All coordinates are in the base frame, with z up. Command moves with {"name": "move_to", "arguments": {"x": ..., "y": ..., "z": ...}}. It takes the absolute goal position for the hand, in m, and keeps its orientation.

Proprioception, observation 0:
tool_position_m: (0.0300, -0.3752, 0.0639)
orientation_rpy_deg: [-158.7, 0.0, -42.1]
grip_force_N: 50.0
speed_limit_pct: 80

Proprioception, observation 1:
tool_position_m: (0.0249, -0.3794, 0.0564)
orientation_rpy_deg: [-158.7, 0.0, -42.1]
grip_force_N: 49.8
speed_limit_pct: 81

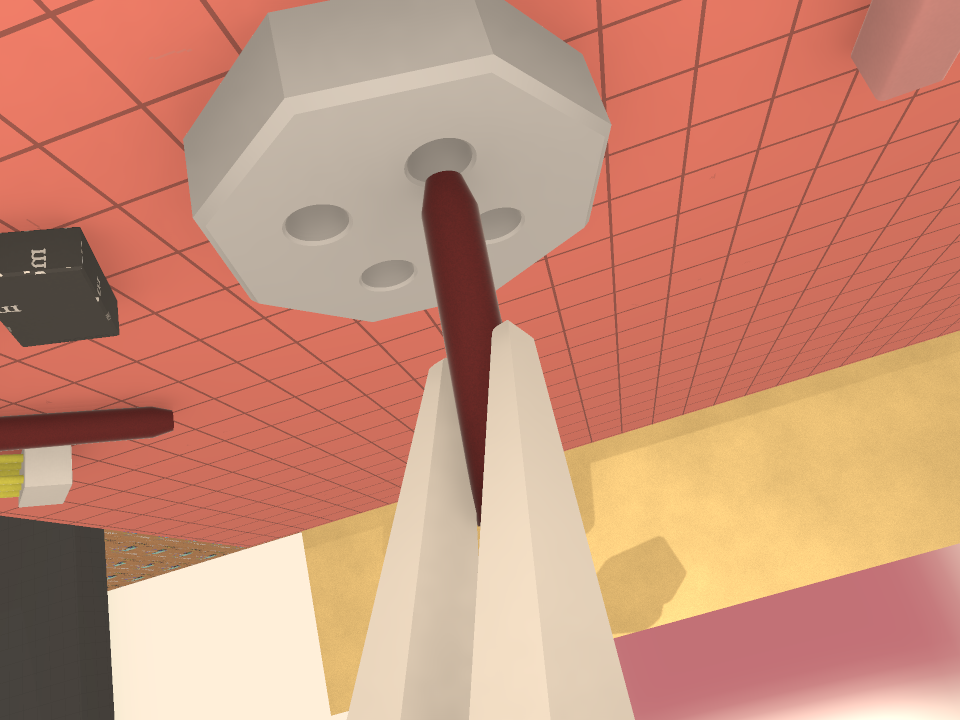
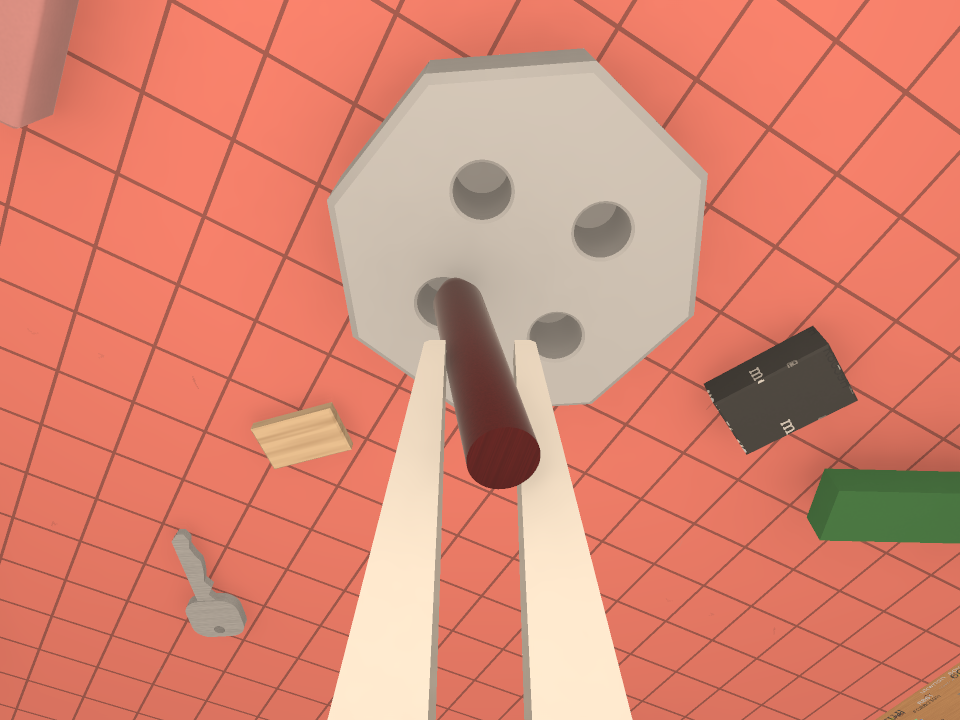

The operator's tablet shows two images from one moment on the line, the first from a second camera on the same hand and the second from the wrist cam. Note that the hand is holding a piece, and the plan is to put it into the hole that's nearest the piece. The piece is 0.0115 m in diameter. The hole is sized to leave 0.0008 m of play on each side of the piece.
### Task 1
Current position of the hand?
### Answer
(0.0249, -0.3794, 0.0564)

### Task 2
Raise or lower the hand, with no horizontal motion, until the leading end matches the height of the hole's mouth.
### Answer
{"name": "move_to", "arguments": {"x": 0.0249, "y": -0.3794, "z": 0.0557}}

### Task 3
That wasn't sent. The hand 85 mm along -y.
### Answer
{"name": "move_to", "arguments": {"x": 0.0249, "y": -0.4644, "z": 0.0564}}
